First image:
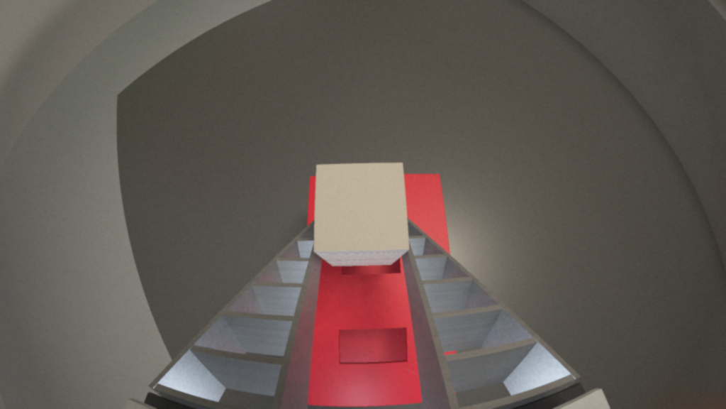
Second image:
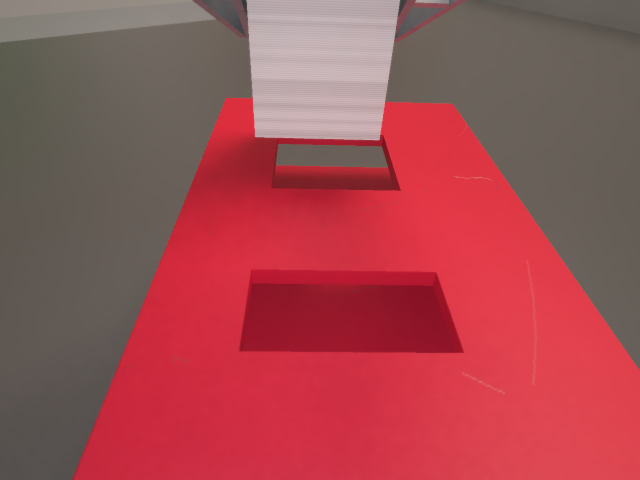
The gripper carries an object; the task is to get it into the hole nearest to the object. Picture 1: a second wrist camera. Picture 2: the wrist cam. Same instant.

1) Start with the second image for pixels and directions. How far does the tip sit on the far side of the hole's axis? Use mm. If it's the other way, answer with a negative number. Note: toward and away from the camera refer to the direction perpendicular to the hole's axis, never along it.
1.4

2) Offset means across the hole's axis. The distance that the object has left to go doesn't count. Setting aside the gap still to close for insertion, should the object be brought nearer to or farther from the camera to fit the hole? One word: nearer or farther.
nearer

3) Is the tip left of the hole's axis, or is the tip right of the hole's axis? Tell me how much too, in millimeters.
left, 5.2 mm

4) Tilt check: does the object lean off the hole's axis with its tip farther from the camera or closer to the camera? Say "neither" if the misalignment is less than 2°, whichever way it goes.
farther
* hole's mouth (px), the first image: x=370, y=245
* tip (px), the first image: x=361, y=236
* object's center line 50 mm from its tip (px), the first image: x=360, y=208
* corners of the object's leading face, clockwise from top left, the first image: x=332, y=210, x=388, y=208, x=391, y=264, x=332, y=265
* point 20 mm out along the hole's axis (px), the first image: x=371, y=236
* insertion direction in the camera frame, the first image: [0.01, 0.35, 0.93]
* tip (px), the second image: x=316, y=111
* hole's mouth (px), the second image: x=333, y=158
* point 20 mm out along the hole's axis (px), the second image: x=337, y=88
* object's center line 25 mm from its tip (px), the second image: x=320, y=8
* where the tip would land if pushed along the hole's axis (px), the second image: x=315, y=155
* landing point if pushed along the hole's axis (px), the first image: x=361, y=242
